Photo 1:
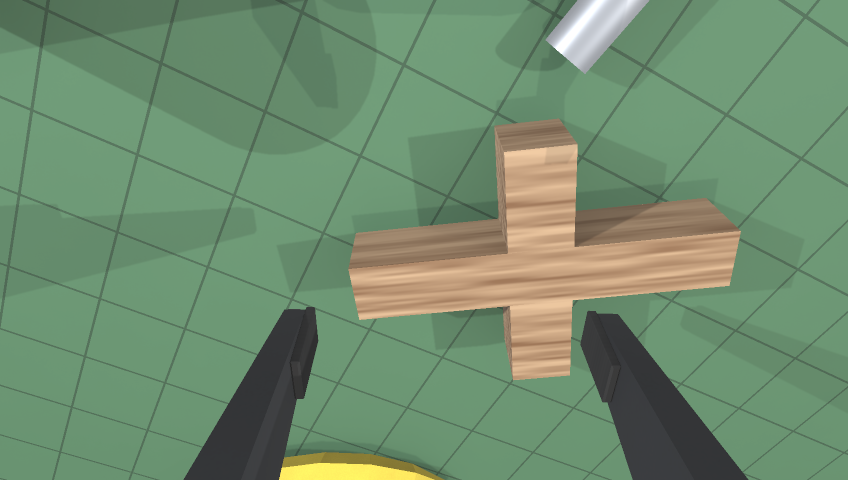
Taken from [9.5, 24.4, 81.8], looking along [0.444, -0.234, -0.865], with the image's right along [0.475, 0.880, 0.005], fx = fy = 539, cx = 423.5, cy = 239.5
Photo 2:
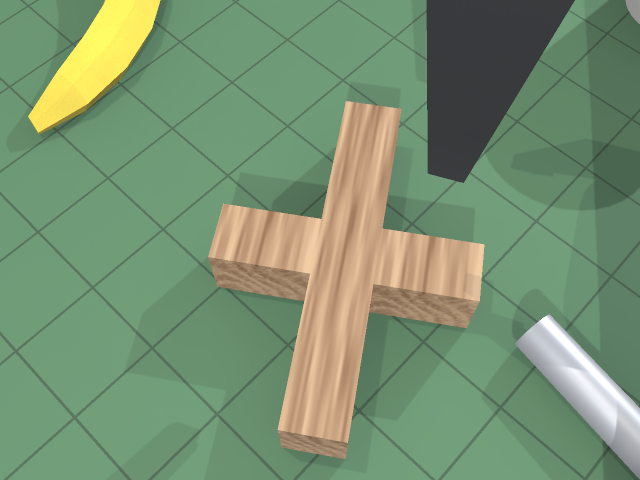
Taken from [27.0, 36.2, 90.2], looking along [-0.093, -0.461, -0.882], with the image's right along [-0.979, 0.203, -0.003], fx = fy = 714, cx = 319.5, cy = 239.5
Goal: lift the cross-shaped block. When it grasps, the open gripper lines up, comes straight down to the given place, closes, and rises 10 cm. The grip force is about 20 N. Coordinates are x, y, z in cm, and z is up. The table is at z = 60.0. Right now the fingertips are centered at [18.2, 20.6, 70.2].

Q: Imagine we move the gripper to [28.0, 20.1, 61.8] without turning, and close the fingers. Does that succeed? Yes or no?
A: Yes
